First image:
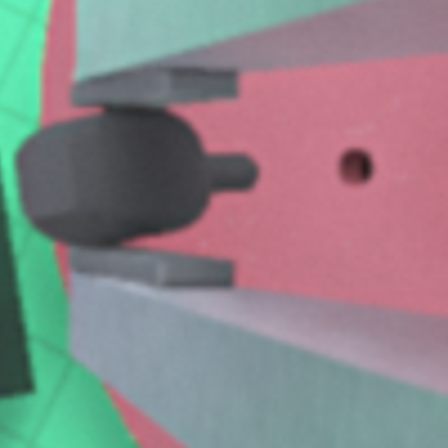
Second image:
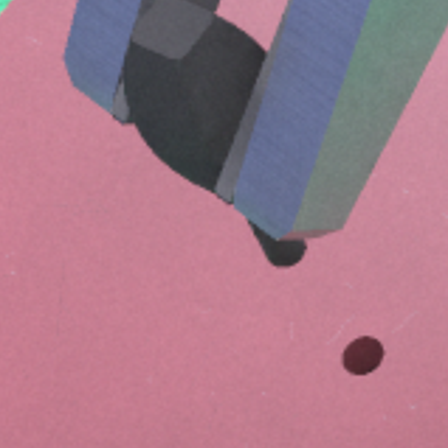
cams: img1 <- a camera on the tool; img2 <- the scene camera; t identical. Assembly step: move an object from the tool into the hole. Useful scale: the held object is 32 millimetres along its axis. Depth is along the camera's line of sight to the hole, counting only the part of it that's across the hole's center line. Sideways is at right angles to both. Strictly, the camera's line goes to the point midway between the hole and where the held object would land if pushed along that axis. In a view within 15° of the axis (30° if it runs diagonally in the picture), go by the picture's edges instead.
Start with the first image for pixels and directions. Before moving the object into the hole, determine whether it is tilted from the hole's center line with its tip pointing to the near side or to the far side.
Far side
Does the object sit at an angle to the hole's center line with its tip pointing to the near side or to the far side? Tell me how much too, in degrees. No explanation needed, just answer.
4° to the far side
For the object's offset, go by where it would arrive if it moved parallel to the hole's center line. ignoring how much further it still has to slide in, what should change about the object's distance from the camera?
make it closer
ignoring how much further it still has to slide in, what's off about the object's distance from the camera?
it's too far
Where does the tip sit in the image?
(242, 172)
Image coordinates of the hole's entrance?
(355, 167)
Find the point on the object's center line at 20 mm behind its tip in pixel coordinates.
(128, 176)
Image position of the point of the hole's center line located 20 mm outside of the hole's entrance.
(252, 163)
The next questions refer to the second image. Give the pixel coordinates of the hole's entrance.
(362, 355)
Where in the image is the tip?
(286, 250)
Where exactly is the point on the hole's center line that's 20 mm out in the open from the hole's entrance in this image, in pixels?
(288, 243)
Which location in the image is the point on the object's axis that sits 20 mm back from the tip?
(218, 117)
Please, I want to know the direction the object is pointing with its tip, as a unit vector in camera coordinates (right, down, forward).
[0.25, 0.57, 0.79]
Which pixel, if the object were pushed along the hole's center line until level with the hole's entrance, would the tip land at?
(364, 366)
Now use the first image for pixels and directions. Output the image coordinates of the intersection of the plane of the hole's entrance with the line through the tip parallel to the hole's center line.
(349, 175)
